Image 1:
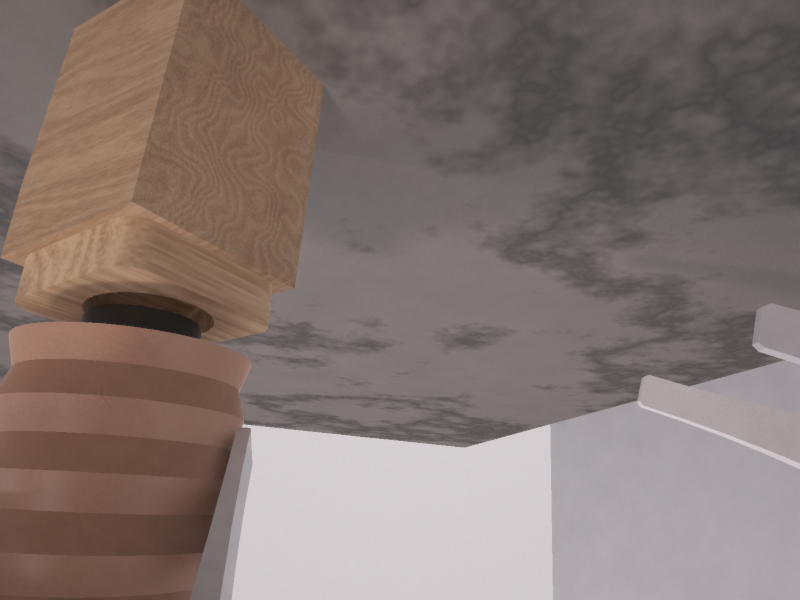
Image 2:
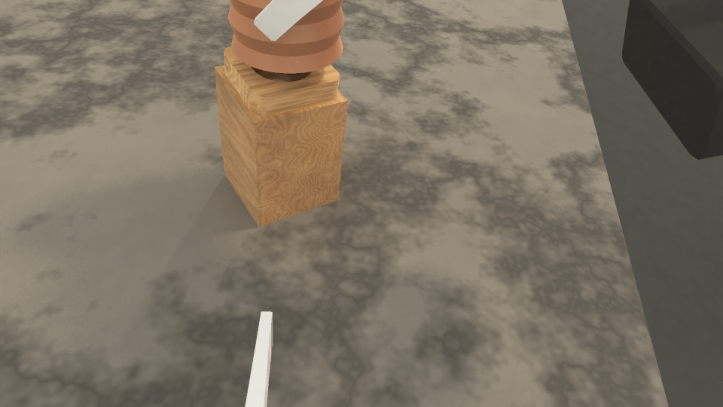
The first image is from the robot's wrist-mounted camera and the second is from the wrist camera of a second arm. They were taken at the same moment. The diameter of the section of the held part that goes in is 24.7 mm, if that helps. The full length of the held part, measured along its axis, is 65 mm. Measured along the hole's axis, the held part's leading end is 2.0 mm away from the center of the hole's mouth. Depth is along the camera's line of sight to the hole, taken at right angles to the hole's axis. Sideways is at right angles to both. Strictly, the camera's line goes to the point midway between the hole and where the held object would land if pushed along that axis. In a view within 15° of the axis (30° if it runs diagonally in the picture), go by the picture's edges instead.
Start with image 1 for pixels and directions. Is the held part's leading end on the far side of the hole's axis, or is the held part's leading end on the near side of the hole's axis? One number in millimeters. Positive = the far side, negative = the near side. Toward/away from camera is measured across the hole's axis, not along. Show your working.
Image 1: tip at (144, 320), hole at (150, 316)
Image 2: tip at (288, 61), hole at (282, 64)
Let g be the gap along the axis, d the offset away from image 1's camera, and s the offset to the right in image 1
s ≈ -1.0 mm
In image 1 it looks 1.0 mm out along the axis: 0.94 g + 0.33 d = 1.0
In image 2 it looks 2.8 mm across the axis (right is positive): -0.88 d - 0.47 s = 2.8
Solving: g = 2.0 mm, d = -2.6 mm
=> -2.6
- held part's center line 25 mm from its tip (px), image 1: (122, 434)
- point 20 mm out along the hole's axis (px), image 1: (135, 402)
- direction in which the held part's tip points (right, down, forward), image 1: [0.05, -0.95, 0.32]
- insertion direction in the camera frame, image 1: [0.00, -0.92, 0.39]
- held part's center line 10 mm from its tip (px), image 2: (287, 40)
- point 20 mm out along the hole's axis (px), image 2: (283, 22)
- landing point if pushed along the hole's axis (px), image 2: (288, 65)
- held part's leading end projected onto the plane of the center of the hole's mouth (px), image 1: (146, 312)
